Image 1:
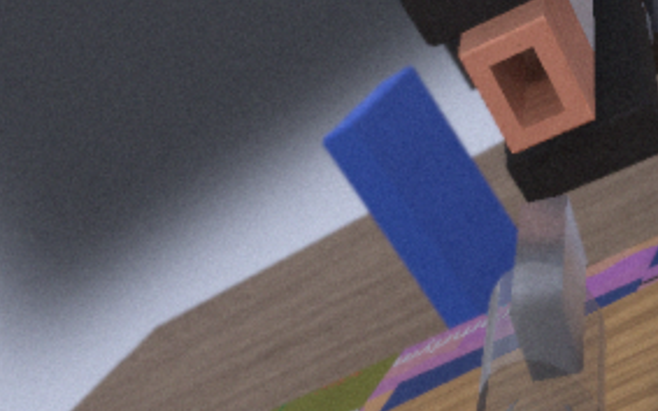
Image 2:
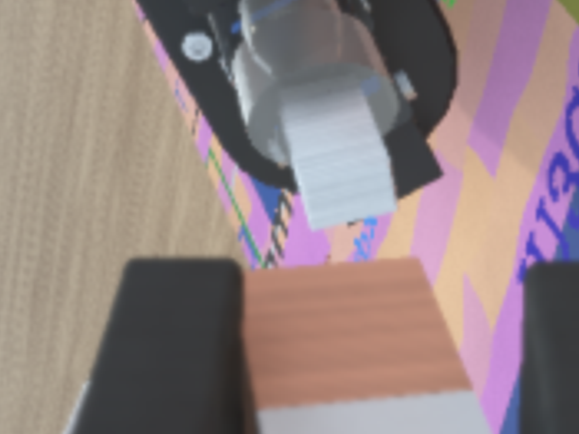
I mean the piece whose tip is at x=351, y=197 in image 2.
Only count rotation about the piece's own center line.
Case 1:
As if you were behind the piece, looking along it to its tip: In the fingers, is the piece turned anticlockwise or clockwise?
Anticlockwise
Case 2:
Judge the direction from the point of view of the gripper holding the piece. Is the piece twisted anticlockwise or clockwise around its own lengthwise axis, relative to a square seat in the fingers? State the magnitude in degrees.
16 degrees anticlockwise
